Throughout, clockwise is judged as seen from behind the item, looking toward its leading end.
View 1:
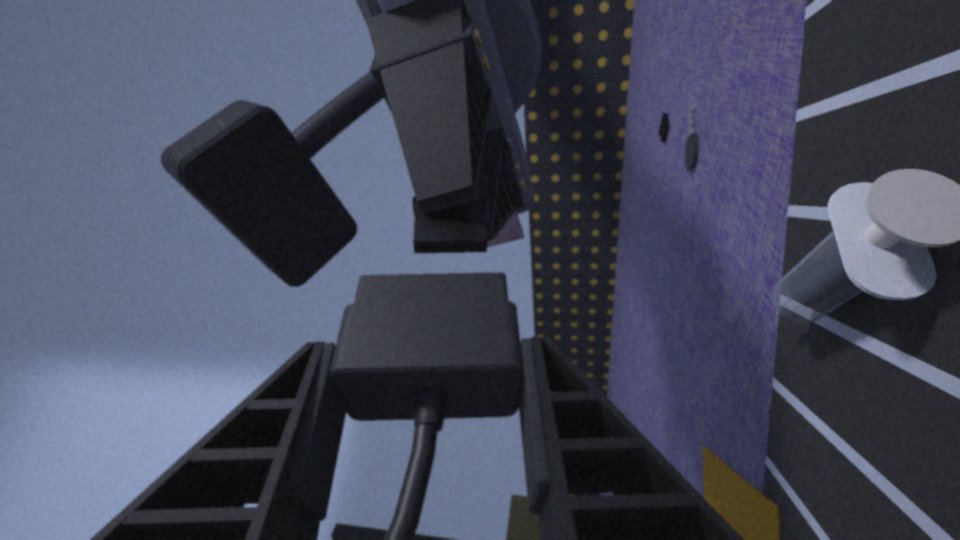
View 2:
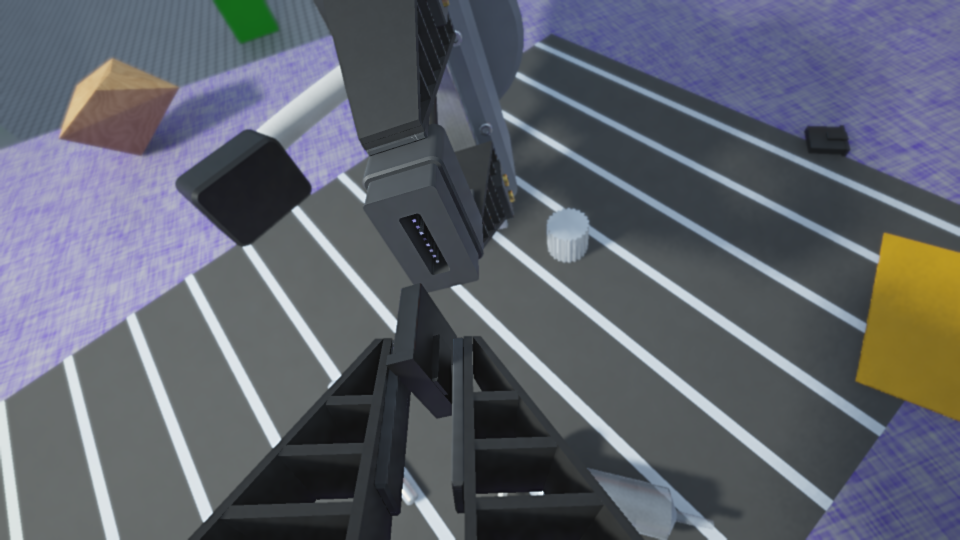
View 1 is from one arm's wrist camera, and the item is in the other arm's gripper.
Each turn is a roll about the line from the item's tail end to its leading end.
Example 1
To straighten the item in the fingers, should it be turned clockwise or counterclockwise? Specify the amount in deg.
clockwise, 20.3°

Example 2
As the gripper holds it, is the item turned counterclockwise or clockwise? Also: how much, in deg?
counterclockwise, 20.3°

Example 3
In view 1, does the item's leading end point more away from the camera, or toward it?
toward

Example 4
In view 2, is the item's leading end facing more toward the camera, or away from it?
away
